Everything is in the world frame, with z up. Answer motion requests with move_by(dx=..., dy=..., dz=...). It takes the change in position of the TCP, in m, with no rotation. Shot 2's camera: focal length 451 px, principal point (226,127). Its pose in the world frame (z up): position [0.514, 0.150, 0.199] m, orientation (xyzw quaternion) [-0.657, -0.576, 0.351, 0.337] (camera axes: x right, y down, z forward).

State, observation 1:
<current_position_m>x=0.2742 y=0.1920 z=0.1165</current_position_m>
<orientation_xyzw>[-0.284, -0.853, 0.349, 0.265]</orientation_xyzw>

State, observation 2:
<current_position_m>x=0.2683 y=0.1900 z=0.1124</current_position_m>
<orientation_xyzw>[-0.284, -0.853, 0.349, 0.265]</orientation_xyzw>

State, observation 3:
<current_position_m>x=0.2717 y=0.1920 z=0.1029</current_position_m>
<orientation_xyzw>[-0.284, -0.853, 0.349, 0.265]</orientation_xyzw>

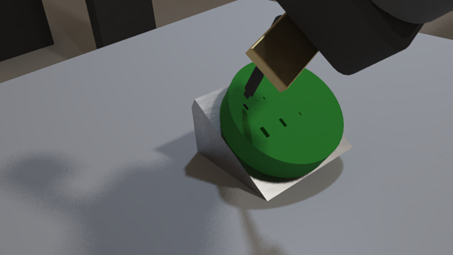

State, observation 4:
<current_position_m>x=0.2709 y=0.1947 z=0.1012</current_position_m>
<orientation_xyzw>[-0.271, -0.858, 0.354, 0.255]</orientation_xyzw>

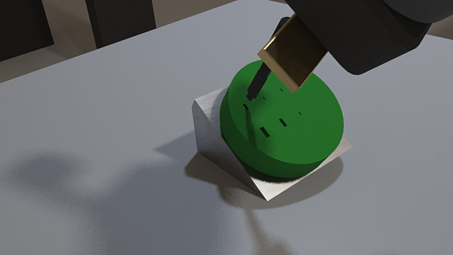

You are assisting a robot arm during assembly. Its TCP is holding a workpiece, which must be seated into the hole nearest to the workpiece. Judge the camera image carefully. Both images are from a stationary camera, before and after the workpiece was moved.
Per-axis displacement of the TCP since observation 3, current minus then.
x=-0.0008 y=0.0027 z=-0.0017

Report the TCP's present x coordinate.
0.2709 m

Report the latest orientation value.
[-0.271, -0.858, 0.354, 0.255]
